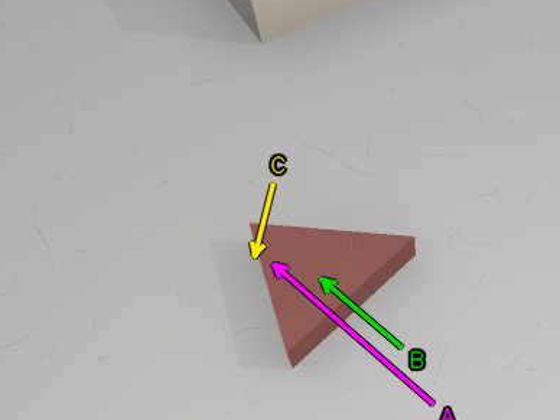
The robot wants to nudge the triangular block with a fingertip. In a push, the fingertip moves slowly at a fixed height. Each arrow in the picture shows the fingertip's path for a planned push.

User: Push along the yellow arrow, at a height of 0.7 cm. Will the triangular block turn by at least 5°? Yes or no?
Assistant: Yes
